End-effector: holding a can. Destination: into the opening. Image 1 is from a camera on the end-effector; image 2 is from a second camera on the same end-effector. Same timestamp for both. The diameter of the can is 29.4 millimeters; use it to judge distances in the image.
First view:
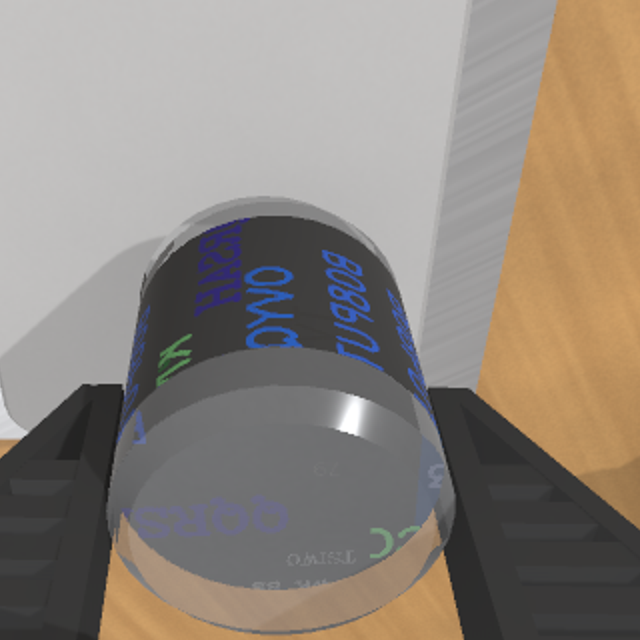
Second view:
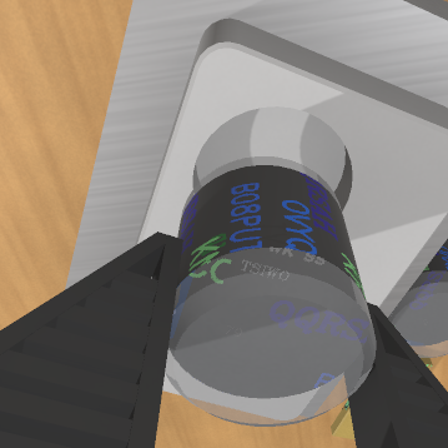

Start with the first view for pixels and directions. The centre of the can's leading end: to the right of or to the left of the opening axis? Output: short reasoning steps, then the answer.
Leading end at (268, 313), opening at (261, 310)
Gap along the axis ≈ 8.0 mm
Pushed straight in, it lands at (267, 278)
Its miss has a component of 7.3 px to the right
Scale that way ≈ 8.13 px/mm
Offset = 7.3 / 8.13 = 0.9 mm
Answer: right
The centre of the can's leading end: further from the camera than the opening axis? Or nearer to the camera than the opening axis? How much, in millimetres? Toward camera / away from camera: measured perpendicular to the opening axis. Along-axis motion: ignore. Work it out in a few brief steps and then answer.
The first view: leading end at (268, 313), opening at (261, 310)
The second view: leading end at (260, 225), opening at (272, 185)
Let g be the gap along the axis, d the offset away from the first view's camera, and s the offset to the right in the first view
s ≈ 0.9 mm
In the first view it looks 0.4 mm out along the axis: 0.53 g + 0.85 d - 0.01 s = 0.4
In the second view it looks 7.0 mm out along the axis: 0.48 g - 0.8 d - 0.37 s = 7.0
Solving: g = 7.9 mm, d = -4.4 mm
Answer: nearer, 4.4 mm
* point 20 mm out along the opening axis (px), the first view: (265, 409)
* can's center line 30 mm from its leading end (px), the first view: (278, 496)
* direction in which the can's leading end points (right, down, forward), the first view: [0.02, -0.63, 0.77]
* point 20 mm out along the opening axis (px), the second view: (277, 245)
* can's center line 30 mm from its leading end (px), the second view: (266, 340)
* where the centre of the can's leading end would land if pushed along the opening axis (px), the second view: (259, 203)
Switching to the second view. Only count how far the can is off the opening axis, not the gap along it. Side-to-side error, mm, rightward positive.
-2.6 mm
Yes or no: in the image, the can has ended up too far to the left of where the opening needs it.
Yes
